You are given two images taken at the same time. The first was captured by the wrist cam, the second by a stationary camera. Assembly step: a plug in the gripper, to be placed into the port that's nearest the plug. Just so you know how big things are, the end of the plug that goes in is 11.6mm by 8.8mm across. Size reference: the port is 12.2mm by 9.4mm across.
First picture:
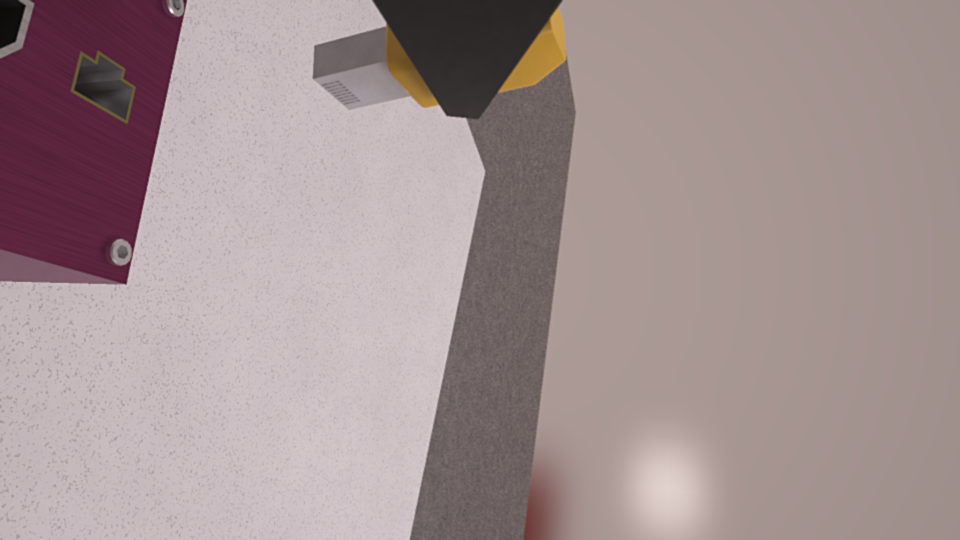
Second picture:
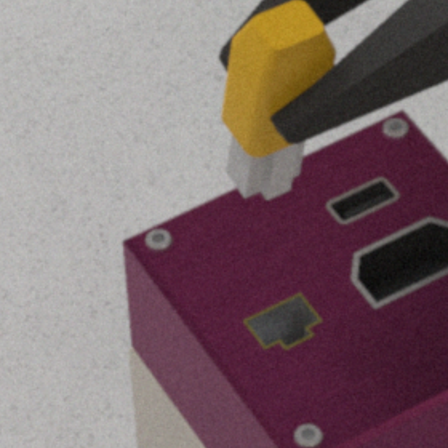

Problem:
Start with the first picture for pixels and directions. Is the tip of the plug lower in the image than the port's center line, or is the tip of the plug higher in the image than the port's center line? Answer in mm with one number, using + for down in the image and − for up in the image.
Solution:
1.6
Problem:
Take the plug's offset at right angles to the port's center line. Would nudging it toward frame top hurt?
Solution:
No
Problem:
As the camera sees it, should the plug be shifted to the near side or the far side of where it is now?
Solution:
the near side
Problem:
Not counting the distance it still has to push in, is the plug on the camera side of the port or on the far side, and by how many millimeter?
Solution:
On the far side, 4.2 mm.
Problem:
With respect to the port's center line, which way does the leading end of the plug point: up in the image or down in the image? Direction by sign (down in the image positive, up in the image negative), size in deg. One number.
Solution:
8
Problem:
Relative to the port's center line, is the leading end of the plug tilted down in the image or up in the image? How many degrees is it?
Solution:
Down, 8 degrees
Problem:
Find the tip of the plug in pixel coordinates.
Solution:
(331, 79)
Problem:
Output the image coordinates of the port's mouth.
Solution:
(104, 89)
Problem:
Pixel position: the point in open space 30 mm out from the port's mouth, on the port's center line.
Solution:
(234, 78)
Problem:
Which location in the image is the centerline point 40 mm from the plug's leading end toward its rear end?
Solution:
(545, 26)
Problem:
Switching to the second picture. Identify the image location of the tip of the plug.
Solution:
(262, 174)
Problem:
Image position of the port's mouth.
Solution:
(282, 320)
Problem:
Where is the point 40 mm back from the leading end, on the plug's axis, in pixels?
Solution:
(286, 31)
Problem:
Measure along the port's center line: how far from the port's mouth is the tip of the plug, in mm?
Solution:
47.2 mm
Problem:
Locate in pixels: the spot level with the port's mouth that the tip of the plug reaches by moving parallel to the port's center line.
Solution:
(266, 333)
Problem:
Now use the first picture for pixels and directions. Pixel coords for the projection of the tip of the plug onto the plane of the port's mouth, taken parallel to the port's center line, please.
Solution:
(123, 95)
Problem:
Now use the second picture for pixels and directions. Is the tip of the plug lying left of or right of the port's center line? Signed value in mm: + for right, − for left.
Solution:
-3.3
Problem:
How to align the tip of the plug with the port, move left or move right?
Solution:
Right
